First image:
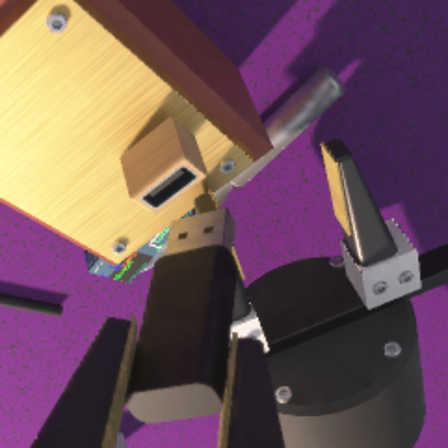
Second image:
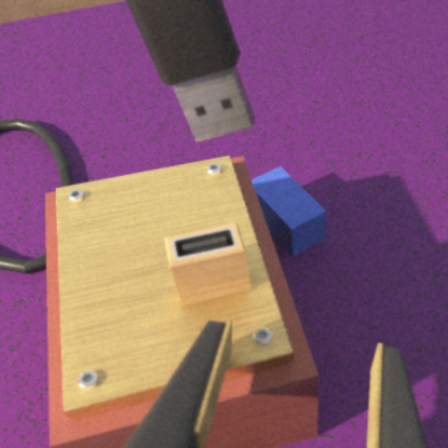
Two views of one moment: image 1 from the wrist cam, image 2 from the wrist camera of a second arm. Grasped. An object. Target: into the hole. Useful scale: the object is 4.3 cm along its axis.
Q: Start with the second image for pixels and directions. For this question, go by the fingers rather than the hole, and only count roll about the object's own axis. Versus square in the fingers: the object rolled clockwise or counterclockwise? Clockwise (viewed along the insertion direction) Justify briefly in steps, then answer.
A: Across its tip, its midline runs from (198, 137) to (254, 122)
Square in the fingers, that would run from (203, 131) to (249, 129)
So it's rolled about 28° counterclockwise
Answer: counterclockwise
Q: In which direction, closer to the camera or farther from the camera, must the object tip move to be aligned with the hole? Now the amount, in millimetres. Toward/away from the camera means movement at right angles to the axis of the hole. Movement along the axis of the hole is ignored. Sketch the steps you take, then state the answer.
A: The second image: tip at (226, 130), hole at (204, 243)
The first image: tip at (203, 221), hole at (169, 187)
Let g be the gap along the axis, d the offset away from the second image's camera, and s the offset to the right in the second image
s ≈ 8.6 mm
In the second image it looks 20.9 mm out along the axis: 0.68 g + 0.73 d - 0.04 s = 20.9
In the first image it looks 8.2 mm out along the axis: 0.71 g - 0.64 d - 0.29 s = 8.2
Solving: g = 22.4 mm, d = 8.2 mm
Answer: closer, 8.2 mm
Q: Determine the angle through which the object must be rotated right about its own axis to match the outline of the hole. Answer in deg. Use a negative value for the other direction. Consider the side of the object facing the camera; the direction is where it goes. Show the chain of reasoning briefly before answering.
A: Across its tip, its midline runs from (198, 137) to (254, 122)
Matched to the hole, that would run from (197, 141) to (254, 119)
So it's rolled about 16° left
Answer: 16
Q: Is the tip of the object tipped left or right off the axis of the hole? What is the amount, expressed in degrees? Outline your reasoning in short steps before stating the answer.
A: Tip at (226, 130)
20 mm back along its center line: (185, 26)
If it were straight, that would be at (211, 32)
The difference has a component of 24.8 px left
At about 5.82 px/mm, that's 24.8 / 5.82 = 4.3 mm
Its rear end leans asin(4.3 / 20) = 12° that way, so its tip points right
Answer: right, 12°
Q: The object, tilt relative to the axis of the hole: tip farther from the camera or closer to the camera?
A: closer
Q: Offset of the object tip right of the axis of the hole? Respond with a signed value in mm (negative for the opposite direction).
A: 8.6
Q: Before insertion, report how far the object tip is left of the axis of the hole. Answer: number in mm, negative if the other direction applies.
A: -8.6
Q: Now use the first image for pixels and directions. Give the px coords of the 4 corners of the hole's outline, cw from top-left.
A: (141, 198), (183, 166), (197, 176), (156, 208)
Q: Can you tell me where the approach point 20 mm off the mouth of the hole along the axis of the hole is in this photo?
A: (189, 253)
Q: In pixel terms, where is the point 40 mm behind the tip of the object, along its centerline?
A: (175, 388)
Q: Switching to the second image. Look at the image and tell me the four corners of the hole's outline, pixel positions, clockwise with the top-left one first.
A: (174, 241), (230, 229), (234, 245), (177, 257)
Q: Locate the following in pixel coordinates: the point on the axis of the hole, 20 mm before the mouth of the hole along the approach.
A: (188, 173)
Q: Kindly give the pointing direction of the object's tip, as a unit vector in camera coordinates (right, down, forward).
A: [0.27, 0.75, 0.61]
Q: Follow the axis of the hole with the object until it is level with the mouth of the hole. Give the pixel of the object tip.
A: (237, 211)
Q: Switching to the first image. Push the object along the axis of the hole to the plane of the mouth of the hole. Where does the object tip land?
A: (178, 146)
